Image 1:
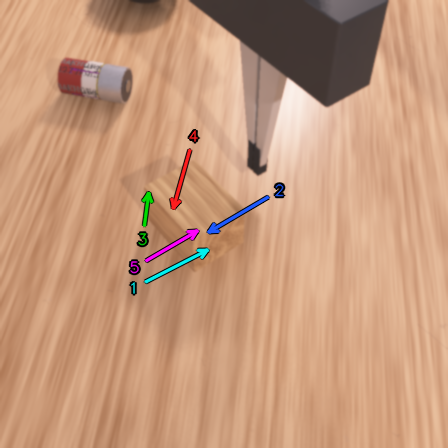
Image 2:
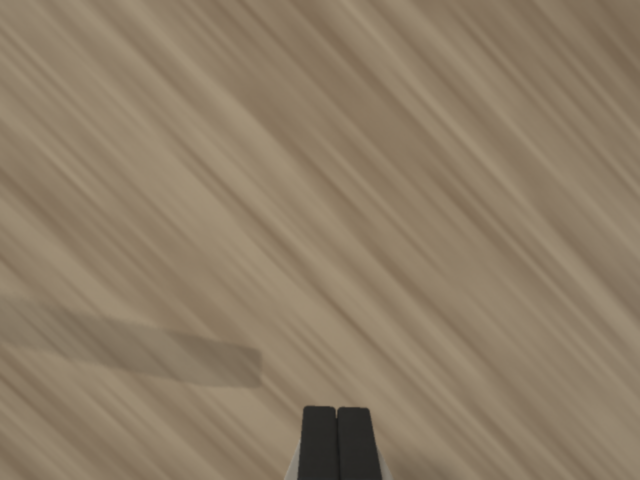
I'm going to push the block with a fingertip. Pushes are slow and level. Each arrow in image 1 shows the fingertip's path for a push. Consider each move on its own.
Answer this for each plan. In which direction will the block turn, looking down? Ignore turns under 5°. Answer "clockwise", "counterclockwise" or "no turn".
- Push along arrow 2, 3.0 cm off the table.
clockwise
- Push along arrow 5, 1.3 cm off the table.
counterclockwise
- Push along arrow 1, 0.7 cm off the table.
counterclockwise
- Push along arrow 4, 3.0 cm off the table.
counterclockwise
